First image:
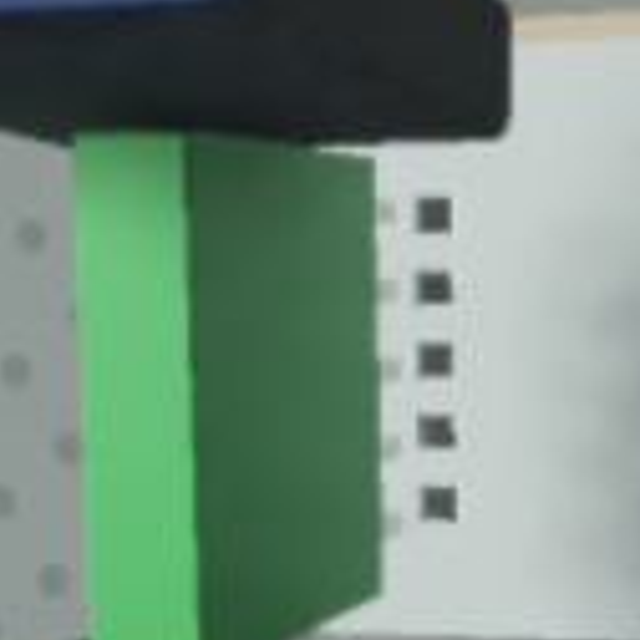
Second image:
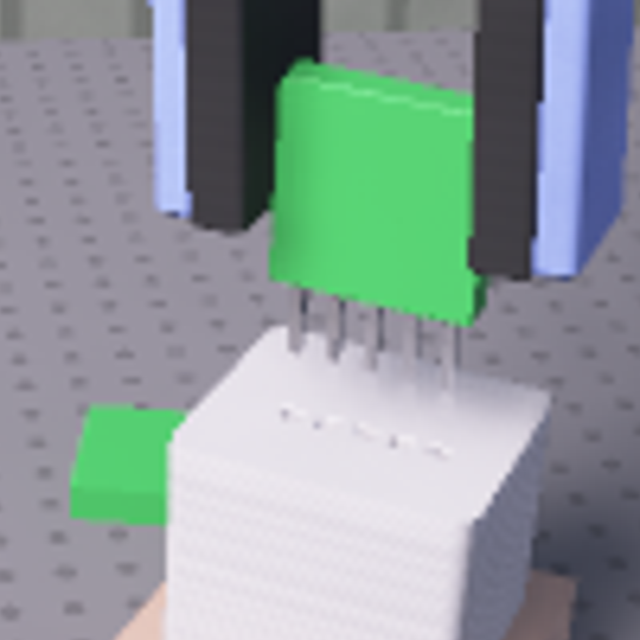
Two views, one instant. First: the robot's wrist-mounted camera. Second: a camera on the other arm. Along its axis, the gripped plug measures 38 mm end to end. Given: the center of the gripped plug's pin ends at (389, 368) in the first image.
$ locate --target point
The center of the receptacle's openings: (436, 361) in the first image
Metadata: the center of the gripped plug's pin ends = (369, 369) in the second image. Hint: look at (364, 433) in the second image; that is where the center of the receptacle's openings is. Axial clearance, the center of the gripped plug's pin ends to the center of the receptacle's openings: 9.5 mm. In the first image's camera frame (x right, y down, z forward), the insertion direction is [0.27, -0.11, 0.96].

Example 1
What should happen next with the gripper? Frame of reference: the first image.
It's lined up and straight, so slide it straight in.
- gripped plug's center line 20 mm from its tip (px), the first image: (276, 387)
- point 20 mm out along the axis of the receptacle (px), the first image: (339, 377)
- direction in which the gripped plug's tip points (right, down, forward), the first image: [0.27, -0.11, 0.96]
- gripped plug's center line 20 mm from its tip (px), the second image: (382, 225)
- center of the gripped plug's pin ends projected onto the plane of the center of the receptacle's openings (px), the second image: (364, 434)
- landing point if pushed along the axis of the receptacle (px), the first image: (432, 361)
